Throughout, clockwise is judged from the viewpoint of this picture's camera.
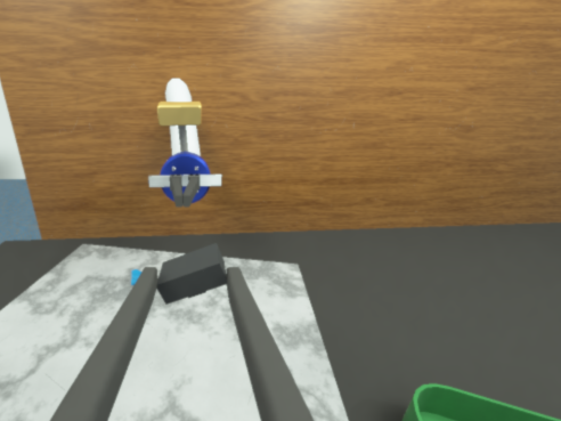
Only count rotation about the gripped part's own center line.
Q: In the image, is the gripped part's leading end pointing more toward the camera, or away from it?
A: away

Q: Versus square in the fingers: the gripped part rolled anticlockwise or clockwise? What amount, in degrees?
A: 23° anticlockwise
